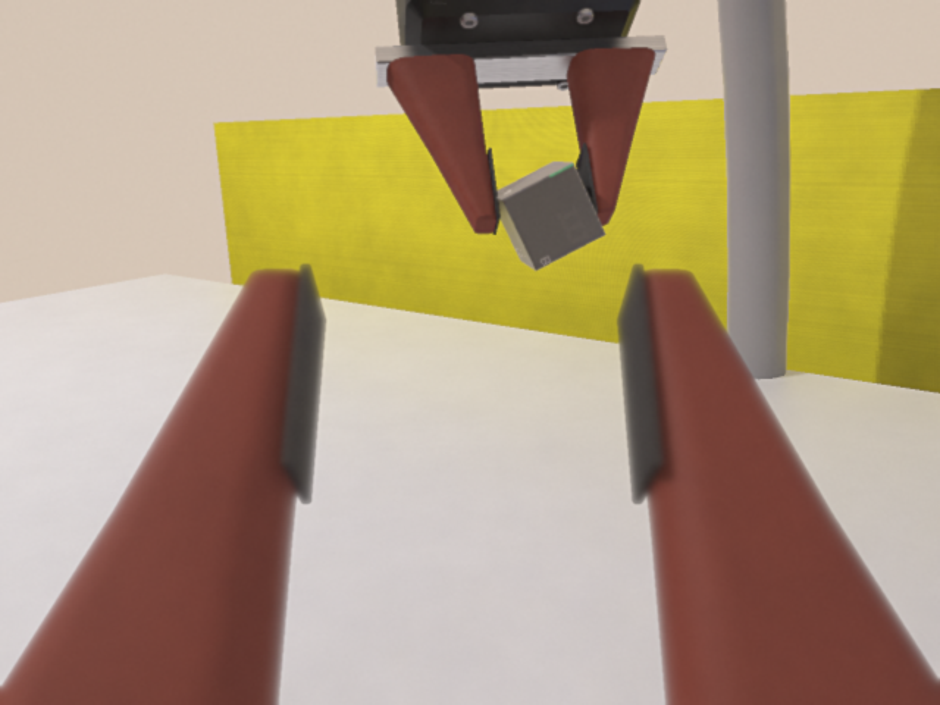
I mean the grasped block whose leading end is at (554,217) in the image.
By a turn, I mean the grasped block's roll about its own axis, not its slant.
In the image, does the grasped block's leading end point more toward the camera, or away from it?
toward
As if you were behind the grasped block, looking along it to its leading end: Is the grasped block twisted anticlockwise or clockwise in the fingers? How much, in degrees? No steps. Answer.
24 degrees clockwise
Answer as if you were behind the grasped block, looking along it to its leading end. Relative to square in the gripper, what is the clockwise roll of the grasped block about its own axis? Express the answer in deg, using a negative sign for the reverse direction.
24
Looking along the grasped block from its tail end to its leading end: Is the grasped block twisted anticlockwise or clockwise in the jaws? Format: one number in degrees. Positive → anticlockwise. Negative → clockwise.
-24
